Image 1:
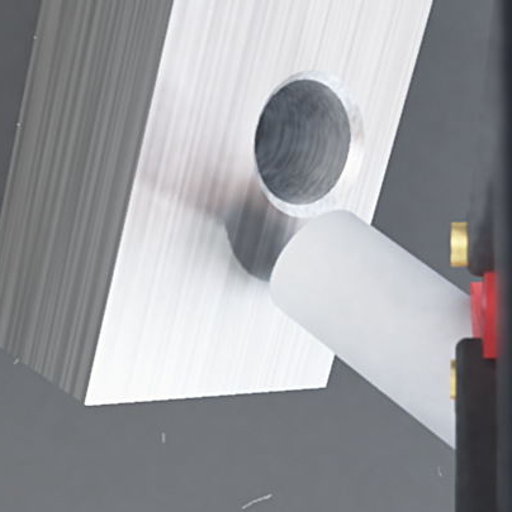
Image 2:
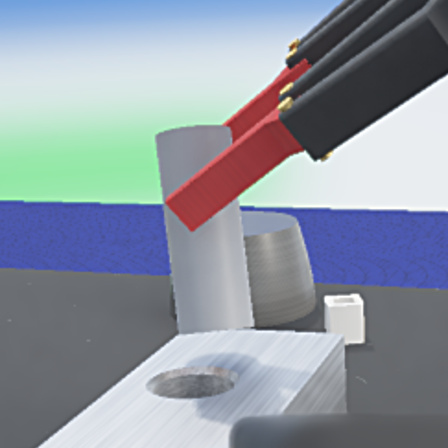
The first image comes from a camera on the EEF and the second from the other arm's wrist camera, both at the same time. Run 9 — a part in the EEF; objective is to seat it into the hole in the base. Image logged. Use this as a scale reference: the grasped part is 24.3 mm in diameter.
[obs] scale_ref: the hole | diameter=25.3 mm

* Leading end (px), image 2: x=216, y=331
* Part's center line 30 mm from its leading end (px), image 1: x=431, y=347
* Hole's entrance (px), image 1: x=313, y=146
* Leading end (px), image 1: x=317, y=262
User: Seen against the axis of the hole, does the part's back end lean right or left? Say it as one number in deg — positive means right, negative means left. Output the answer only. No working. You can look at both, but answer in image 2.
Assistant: -2
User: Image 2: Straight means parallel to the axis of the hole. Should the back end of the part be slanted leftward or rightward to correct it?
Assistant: It should be slanted rightward.
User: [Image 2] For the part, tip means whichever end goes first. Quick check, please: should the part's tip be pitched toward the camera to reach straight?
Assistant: No
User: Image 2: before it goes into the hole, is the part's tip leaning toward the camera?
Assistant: yes
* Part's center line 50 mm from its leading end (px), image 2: x=197, y=175
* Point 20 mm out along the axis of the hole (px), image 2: x=187, y=320
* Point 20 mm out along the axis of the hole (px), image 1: x=387, y=168
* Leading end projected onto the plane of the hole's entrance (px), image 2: x=218, y=359
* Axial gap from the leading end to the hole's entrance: 9.6 mm
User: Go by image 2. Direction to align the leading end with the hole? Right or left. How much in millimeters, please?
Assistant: Left, 8.6 mm
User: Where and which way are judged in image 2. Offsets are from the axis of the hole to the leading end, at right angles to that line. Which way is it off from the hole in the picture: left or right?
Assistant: Right
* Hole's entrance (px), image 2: x=193, y=381
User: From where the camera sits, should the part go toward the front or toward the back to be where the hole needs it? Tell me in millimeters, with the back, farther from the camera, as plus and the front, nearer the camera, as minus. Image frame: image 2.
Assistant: -19.8 mm
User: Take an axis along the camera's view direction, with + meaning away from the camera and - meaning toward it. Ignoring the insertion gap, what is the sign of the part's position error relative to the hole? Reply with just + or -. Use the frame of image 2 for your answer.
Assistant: +
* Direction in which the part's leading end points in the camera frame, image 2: [0.11, 0.99, 0.09]
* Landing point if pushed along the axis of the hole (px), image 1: x=284, y=248
